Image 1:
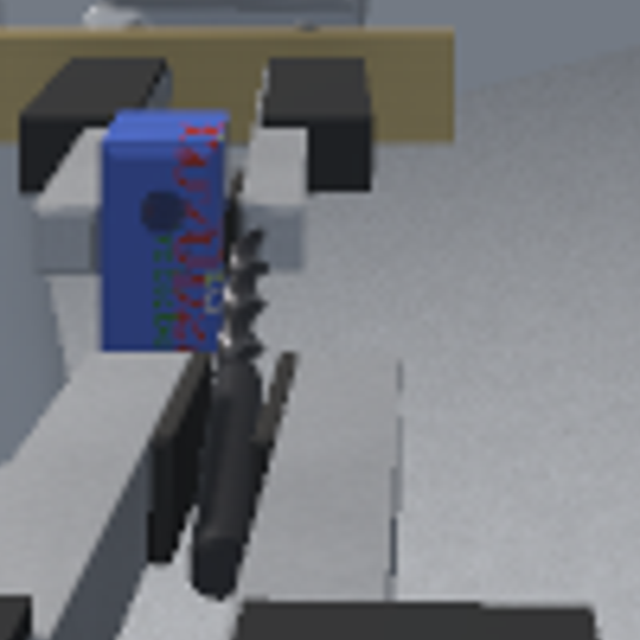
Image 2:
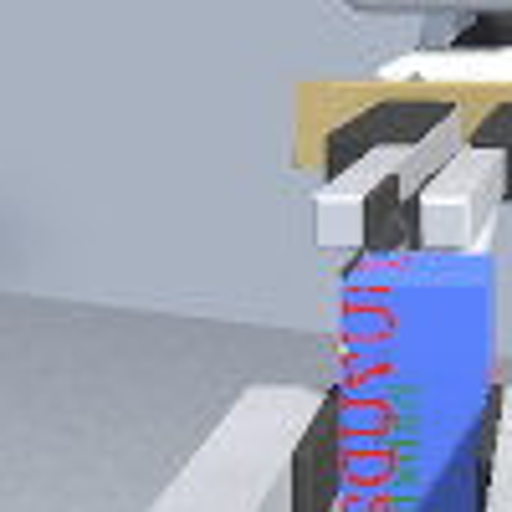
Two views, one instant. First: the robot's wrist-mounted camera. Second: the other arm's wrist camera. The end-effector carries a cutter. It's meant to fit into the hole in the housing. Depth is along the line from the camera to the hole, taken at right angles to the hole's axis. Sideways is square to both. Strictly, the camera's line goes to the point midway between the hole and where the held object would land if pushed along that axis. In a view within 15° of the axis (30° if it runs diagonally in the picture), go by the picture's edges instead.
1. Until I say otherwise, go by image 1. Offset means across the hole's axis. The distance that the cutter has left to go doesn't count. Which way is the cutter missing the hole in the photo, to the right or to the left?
It's missing it to the right.

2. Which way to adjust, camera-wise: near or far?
Far.
